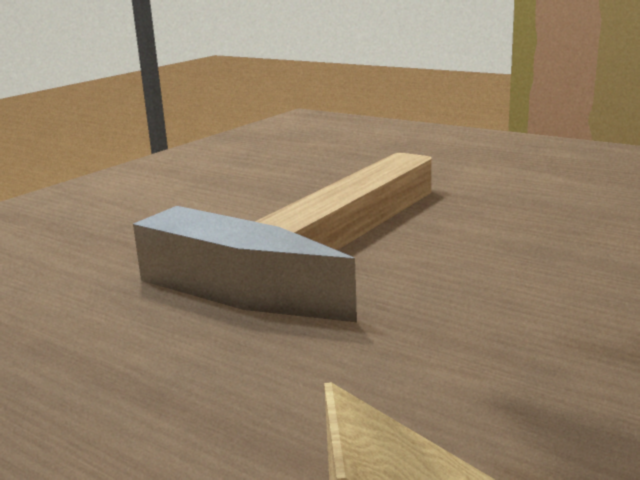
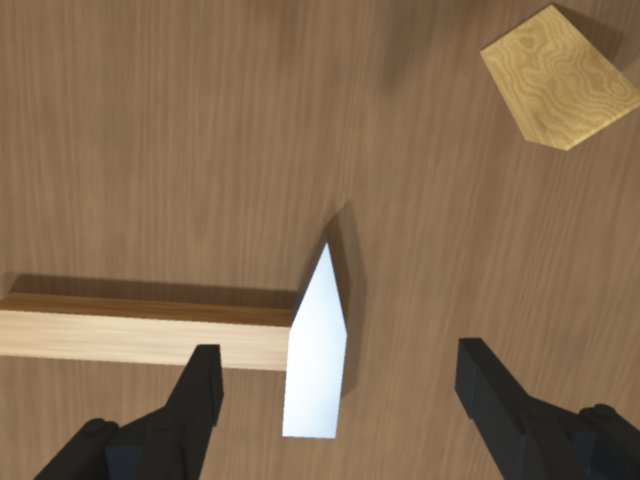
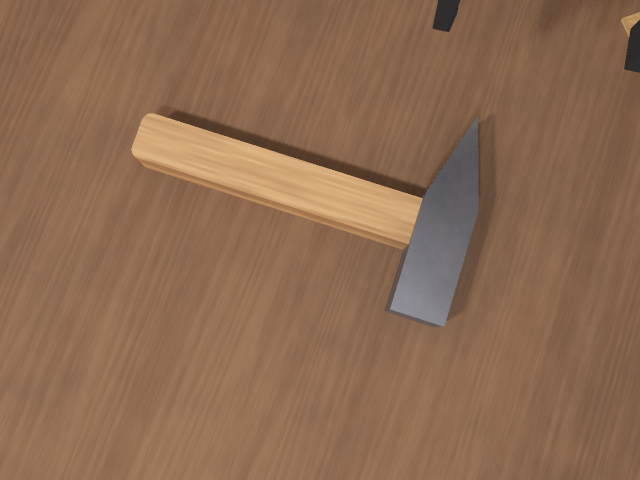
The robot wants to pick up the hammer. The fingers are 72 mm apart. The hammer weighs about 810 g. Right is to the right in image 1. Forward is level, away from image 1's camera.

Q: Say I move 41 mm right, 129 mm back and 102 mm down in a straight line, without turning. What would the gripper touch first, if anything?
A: Nothing
